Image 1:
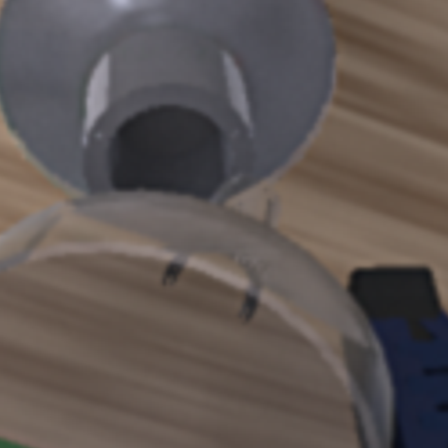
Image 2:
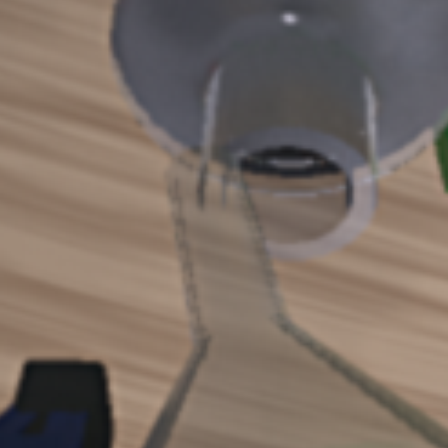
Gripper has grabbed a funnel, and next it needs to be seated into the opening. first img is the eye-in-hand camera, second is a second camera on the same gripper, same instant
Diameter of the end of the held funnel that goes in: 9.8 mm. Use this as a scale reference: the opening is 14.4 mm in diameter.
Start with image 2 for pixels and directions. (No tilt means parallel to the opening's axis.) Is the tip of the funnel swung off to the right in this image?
No.
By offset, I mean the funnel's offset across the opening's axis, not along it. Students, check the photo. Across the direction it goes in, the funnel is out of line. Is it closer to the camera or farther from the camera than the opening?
Closer
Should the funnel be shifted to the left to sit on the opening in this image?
No
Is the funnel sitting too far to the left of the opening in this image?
Yes
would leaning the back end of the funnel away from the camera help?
no
